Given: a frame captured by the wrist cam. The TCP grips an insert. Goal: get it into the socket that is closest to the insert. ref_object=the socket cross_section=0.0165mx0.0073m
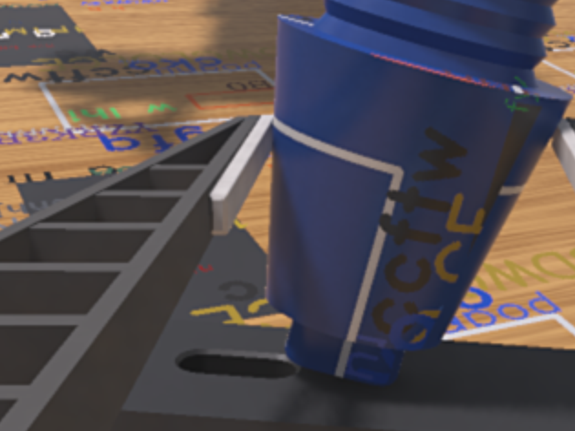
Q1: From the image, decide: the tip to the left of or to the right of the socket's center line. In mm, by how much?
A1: Right, 14 mm

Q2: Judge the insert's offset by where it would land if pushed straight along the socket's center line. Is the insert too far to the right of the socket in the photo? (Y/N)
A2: Y

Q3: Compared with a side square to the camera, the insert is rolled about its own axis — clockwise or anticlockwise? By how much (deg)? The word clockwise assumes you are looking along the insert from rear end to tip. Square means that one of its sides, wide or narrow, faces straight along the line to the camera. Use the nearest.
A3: Anticlockwise, 3°

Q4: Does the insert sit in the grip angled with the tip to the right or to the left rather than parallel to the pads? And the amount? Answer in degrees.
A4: Left, 15°

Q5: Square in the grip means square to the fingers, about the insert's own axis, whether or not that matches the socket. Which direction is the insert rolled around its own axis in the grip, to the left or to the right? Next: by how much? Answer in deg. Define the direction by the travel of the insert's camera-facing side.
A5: 0°

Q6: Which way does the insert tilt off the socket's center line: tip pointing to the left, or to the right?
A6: Left

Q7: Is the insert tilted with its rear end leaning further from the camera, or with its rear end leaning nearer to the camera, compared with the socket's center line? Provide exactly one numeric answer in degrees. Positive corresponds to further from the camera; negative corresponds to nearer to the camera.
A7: 0

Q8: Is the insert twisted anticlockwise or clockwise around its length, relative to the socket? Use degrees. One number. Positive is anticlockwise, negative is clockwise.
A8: 0

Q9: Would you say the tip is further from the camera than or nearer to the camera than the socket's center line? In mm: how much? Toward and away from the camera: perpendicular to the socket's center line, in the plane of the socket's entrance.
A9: Nearer, 3 mm
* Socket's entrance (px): [238, 363]
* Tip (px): [340, 366]
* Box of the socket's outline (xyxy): [178, 350, 296, 376]
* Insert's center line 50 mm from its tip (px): [436, 19]
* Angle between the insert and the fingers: 92°
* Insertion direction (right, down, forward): [-0.08, 0.98, 0.17]
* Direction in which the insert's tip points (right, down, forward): [-0.26, 0.95, 0.15]
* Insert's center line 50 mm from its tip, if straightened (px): [365, 7]
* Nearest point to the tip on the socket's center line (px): [238, 352]
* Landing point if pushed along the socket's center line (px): [339, 377]
